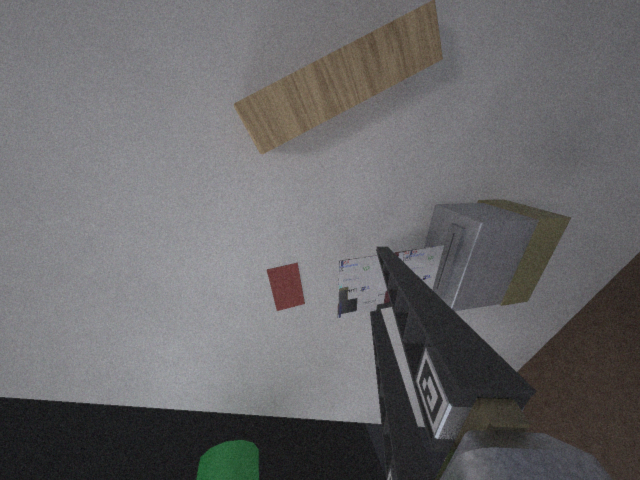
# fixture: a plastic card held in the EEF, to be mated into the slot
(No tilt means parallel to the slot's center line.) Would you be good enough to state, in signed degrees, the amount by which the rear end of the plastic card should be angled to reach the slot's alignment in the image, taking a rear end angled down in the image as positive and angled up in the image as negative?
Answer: -3°
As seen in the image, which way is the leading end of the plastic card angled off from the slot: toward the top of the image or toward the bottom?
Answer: top
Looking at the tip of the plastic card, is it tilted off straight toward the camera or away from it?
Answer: Toward
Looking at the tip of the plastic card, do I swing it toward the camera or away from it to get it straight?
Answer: Away
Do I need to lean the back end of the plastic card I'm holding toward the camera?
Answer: Yes.
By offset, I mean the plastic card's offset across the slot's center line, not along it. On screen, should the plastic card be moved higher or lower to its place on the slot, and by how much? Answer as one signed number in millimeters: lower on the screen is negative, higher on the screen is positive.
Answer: +8.5 mm
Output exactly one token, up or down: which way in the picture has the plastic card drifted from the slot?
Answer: down
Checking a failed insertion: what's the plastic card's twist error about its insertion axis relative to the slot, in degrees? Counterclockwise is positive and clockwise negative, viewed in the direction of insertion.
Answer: -2°
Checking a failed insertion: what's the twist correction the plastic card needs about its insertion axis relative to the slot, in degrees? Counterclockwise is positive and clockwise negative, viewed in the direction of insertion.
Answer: 2°
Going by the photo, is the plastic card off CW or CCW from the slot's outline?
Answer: It's off 2° CW.
